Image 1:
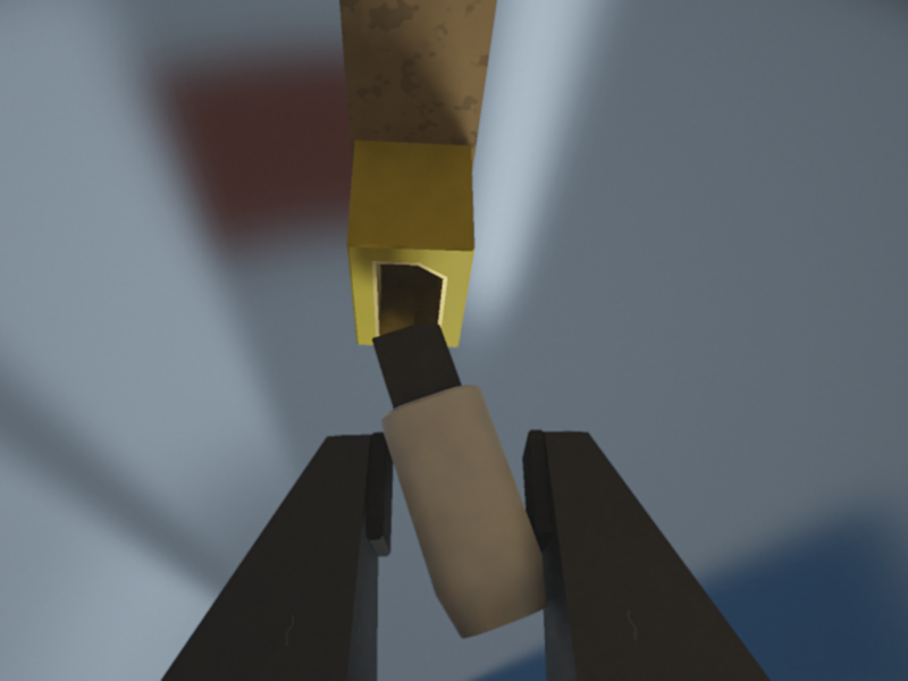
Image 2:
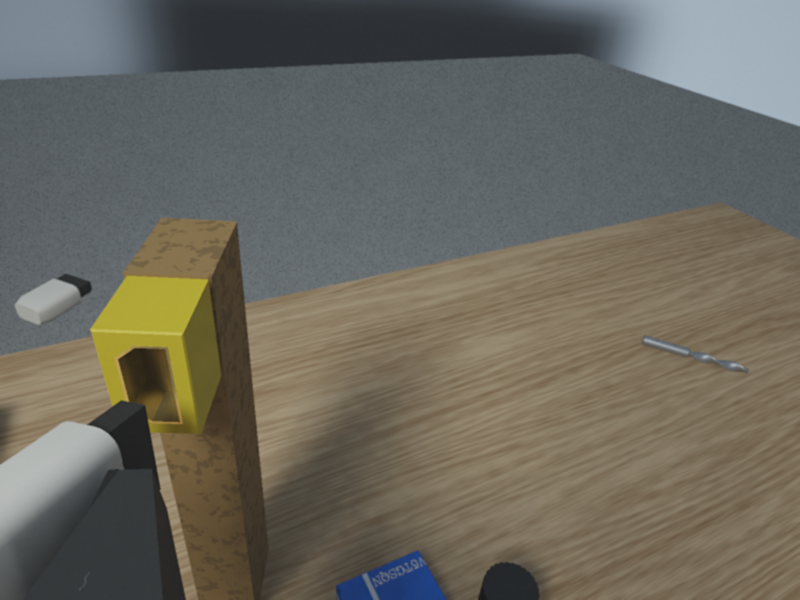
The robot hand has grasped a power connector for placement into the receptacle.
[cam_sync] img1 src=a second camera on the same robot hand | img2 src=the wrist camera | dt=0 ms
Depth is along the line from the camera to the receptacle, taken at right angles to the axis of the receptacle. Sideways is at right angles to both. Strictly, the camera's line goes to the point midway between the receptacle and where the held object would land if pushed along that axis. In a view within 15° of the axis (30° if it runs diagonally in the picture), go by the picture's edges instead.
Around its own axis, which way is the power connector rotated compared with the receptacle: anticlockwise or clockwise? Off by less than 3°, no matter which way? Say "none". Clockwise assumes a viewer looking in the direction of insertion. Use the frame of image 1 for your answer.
anticlockwise

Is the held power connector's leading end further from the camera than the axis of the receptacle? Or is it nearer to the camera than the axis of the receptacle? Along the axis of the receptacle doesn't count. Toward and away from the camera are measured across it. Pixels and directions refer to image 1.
nearer

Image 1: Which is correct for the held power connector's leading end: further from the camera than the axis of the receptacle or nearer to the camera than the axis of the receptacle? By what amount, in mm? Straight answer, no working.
nearer, 6 mm

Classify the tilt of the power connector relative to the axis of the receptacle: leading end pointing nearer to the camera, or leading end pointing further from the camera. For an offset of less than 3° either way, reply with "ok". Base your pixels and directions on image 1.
nearer

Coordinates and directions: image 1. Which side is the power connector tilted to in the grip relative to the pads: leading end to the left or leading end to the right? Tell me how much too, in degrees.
left, 18.3°
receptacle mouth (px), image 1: (409, 303)
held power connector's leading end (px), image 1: (408, 349)
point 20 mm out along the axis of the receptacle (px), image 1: (406, 411)
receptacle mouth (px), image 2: (148, 386)
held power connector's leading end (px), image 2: (134, 443)
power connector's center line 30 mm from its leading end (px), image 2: (11, 545)
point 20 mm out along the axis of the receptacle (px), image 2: (115, 455)
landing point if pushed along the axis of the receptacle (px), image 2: (152, 403)
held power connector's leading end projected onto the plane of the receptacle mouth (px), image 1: (410, 285)

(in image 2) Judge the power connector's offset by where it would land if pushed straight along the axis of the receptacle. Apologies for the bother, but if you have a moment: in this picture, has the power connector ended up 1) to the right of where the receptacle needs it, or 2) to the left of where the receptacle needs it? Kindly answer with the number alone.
1

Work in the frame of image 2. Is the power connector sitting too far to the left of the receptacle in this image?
No
